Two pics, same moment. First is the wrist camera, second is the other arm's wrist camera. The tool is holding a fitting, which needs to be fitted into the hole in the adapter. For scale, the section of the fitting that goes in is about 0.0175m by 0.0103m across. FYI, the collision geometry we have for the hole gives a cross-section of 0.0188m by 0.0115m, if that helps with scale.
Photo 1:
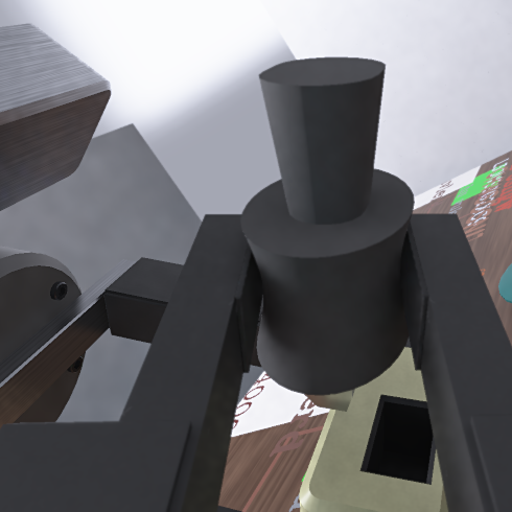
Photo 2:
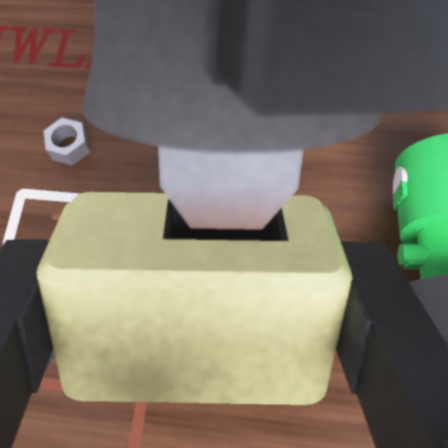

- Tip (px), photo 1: [338, 391]
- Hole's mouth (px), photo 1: [403, 435]
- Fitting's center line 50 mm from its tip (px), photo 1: [328, 155]
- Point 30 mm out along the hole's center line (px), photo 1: [408, 313]
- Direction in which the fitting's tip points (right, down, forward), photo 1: [0.02, 0.89, 0.45]
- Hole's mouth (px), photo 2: [224, 218]
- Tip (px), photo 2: [225, 217]
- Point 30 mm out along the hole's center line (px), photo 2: [232, 36]
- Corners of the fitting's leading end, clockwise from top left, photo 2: [191, 206], [258, 207], [261, 229], [190, 227]
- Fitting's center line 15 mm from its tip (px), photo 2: [230, 116]
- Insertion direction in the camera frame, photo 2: [-0.01, 0.80, 0.59]
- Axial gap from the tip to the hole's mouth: 8.5 mm
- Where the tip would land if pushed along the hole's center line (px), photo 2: [223, 265]
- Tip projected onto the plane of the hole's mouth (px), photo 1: [339, 422]
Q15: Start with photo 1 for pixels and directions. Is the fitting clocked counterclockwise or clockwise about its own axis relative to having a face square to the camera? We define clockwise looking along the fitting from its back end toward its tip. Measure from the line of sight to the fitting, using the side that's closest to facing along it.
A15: Clockwise
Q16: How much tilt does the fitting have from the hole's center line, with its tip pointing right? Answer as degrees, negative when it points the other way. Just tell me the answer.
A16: 0
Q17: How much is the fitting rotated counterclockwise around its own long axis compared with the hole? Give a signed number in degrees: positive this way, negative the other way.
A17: 0
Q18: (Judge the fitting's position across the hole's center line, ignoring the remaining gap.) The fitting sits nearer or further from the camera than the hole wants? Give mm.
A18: Further, 3.2 mm.
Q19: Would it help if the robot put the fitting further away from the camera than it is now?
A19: No
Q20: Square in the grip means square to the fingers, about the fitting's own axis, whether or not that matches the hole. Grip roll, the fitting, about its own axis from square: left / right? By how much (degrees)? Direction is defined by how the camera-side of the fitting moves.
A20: Left, 16 degrees
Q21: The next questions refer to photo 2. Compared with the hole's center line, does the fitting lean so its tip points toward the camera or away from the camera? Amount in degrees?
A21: 0 degrees
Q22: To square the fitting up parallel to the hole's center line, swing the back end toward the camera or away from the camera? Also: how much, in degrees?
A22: 0 degrees
